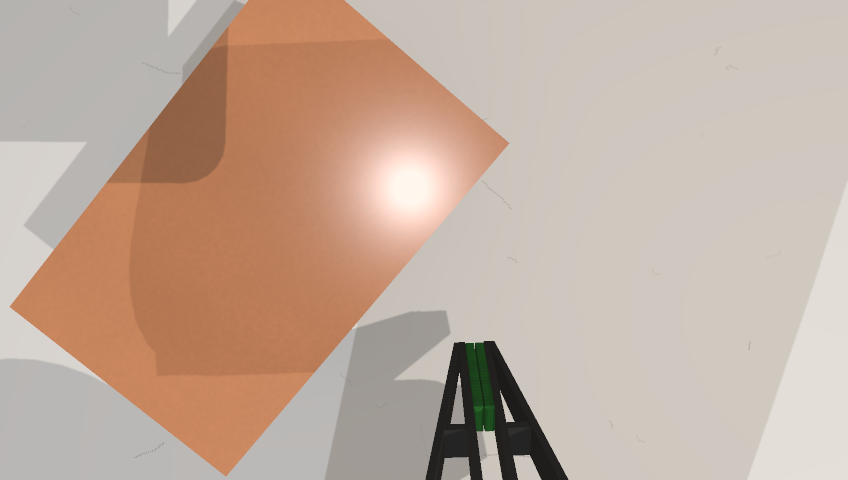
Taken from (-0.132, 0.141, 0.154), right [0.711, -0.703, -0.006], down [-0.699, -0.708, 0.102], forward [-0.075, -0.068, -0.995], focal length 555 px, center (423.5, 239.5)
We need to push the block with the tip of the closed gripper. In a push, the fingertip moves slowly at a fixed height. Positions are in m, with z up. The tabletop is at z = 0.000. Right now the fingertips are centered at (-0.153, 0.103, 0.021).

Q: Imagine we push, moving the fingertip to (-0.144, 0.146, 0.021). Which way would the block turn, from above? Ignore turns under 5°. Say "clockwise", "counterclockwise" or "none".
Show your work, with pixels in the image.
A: The push goes from (474, 353) to (380, 203).
In the image, it goes mostly up.
The center of mass is at (297, 215). Projected to the push's height, it's at (307, 213).
The push's line passes right of the center of mass.
Pushing up, right of the center of mass, turns it counterclockwise.
Answer: counterclockwise
